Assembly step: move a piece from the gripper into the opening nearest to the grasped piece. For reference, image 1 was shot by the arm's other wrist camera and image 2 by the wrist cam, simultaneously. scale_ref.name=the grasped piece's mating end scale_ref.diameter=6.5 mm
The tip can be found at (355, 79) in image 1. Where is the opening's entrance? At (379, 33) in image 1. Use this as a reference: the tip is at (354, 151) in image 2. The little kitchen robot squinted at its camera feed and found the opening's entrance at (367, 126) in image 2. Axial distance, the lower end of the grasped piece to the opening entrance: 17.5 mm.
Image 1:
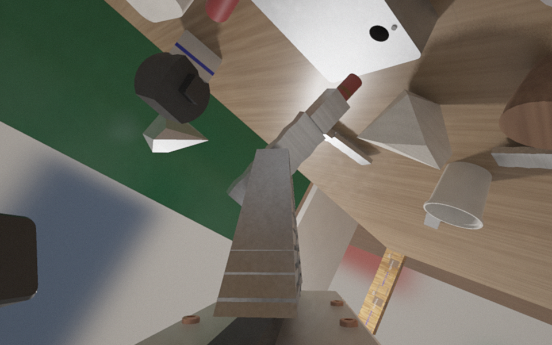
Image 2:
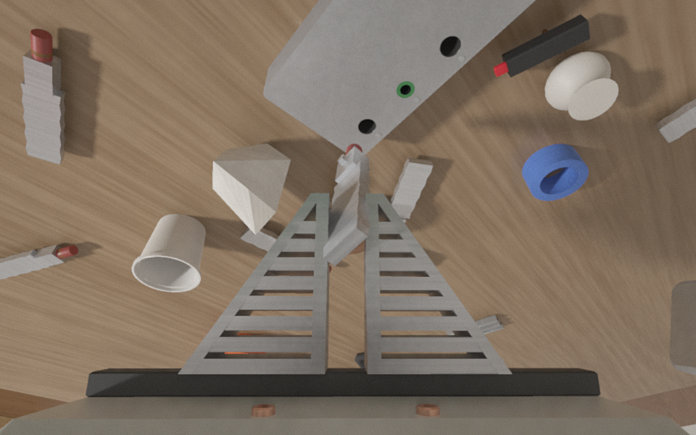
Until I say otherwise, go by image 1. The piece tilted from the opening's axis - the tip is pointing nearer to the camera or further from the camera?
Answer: Nearer
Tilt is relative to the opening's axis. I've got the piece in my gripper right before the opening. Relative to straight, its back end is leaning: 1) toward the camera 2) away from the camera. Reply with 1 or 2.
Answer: 2
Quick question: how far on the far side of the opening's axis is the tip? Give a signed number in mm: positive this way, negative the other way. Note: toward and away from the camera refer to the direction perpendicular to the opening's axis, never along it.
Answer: 6.3
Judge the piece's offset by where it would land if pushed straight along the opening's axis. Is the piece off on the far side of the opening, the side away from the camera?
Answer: Yes
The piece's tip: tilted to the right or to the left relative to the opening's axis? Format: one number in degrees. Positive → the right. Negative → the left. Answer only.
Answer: 15
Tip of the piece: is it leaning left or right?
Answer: Right.
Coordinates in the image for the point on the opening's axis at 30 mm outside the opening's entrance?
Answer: (345, 97)
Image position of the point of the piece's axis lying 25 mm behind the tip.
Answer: (312, 125)
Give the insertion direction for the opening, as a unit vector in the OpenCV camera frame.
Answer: [0.47, -0.85, 0.23]
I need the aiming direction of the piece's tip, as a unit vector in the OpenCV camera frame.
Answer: [0.68, -0.73, 0.09]
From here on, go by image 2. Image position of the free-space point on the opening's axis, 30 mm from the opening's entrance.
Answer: (372, 172)
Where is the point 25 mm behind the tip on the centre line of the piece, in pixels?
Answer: (351, 178)
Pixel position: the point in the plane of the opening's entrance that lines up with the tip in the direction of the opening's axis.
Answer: (352, 125)
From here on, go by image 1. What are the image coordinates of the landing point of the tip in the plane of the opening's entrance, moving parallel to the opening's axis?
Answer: (373, 44)
